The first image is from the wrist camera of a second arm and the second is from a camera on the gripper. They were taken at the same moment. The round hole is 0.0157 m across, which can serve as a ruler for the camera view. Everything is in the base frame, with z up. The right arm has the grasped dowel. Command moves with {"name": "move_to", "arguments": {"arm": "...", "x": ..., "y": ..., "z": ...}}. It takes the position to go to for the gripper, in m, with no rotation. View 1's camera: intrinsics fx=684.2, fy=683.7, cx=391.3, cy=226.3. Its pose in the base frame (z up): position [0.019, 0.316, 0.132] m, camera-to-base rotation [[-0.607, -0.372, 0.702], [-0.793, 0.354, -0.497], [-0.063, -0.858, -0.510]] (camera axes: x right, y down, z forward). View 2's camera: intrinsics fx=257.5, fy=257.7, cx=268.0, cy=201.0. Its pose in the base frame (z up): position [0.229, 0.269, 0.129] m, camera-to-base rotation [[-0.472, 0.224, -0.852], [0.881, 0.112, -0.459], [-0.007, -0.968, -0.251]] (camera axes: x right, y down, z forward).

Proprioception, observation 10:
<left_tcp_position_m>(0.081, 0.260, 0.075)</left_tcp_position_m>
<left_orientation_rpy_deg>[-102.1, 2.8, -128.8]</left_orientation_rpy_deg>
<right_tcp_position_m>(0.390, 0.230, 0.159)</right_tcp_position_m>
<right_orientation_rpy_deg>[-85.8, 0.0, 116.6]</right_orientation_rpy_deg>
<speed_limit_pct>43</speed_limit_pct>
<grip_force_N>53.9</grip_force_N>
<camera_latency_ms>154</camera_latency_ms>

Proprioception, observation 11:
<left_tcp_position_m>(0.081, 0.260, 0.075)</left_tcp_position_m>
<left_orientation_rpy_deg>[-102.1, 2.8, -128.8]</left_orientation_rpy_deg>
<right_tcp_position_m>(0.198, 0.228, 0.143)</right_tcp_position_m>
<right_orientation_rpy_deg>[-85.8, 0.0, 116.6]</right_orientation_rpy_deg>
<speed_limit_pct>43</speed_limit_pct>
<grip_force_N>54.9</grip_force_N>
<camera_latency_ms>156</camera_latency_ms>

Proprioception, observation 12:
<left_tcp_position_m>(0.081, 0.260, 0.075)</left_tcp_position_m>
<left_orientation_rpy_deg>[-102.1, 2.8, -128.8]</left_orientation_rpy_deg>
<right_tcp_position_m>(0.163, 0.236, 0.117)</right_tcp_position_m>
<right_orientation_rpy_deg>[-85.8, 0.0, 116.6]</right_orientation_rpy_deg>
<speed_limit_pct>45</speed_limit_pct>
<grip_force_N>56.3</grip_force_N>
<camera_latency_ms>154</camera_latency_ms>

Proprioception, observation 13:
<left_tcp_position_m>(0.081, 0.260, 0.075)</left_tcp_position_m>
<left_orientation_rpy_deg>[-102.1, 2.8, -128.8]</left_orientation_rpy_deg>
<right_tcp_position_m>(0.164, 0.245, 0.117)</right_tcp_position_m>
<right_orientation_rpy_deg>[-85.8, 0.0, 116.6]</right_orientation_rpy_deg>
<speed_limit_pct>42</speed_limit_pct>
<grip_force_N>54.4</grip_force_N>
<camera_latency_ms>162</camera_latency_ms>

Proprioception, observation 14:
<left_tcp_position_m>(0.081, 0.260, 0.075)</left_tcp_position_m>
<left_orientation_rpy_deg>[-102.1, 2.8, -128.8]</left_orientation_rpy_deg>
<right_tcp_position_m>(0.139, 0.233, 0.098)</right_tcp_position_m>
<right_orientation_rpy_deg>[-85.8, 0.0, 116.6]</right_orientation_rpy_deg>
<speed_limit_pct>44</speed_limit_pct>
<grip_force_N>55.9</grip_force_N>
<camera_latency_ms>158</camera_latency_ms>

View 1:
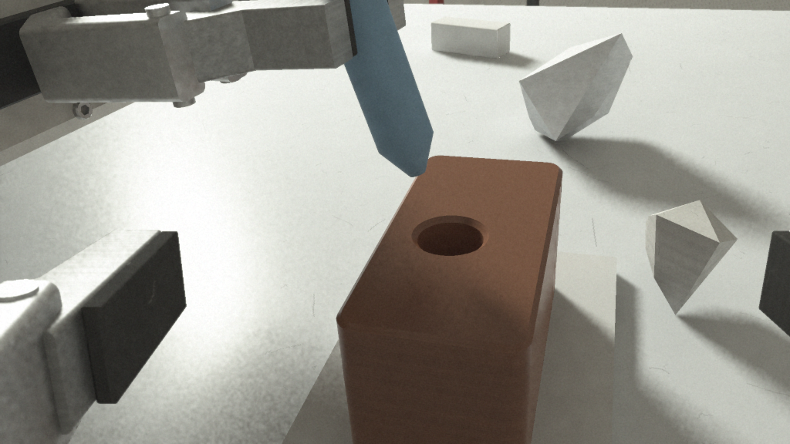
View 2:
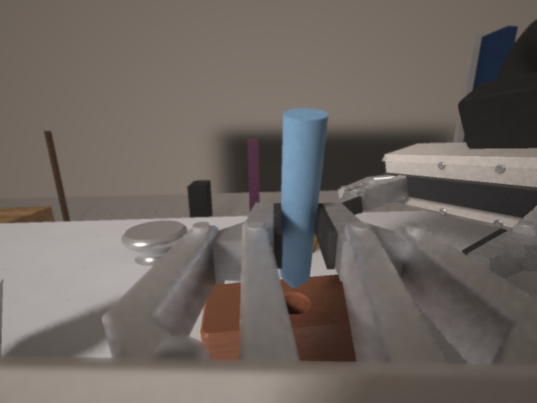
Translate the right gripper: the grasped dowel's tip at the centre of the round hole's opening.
{"name": "move_to", "arguments": {"arm": "right", "x": 0.132, "y": 0.230, "z": 0.083}}
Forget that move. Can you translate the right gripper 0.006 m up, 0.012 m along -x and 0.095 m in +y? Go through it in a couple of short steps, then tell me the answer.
Now at (0.139, 0.233, 0.098)
Move by (-0.012, 0.095, 0.006)
x: 0.139 - 0.012 = 0.127
y: 0.233 + 0.095 = 0.328
z: 0.098 + 0.006 = 0.104
Answer: {"name": "move_to", "arguments": {"arm": "right", "x": 0.127, "y": 0.328, "z": 0.104}}
